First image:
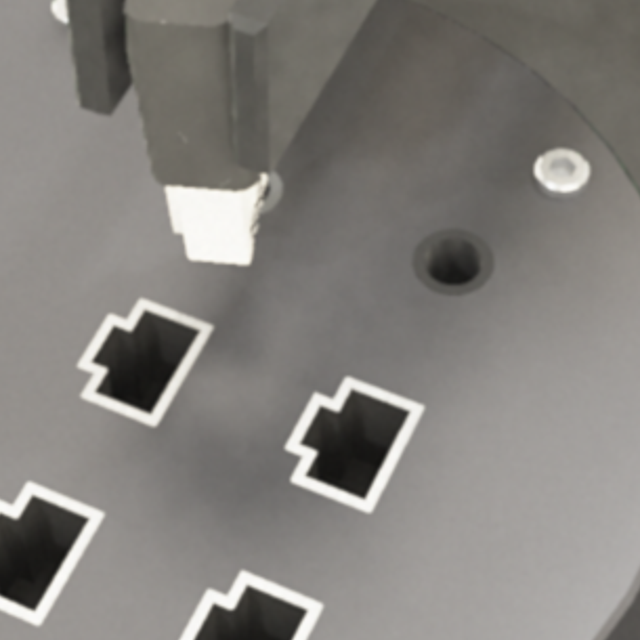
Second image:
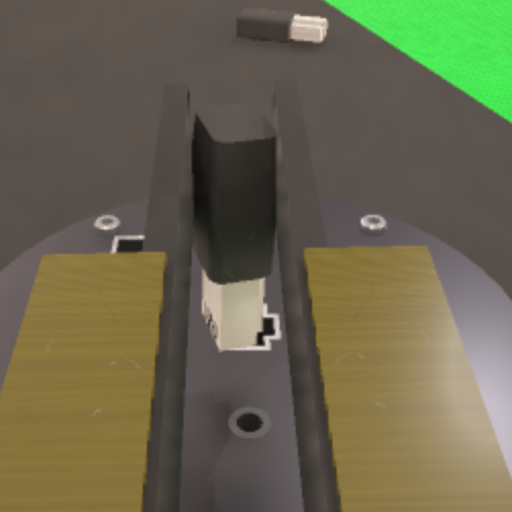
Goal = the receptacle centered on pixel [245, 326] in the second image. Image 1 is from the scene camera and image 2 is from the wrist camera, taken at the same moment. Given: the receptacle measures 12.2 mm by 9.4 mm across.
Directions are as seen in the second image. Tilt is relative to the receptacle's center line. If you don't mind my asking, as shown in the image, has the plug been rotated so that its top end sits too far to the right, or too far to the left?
Its top end sits 1.6° too far to the right.

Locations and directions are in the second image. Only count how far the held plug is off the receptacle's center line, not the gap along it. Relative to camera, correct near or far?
Far

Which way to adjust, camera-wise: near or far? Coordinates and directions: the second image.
Far.

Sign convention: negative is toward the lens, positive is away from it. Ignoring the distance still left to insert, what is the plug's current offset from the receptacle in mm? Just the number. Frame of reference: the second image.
-14.2

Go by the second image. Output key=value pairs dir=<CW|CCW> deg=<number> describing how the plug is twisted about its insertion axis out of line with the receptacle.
dir=CCW deg=16.4

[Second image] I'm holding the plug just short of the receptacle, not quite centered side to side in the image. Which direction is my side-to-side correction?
Rightward.

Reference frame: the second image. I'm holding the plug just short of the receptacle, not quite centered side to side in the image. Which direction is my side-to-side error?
Leftward.
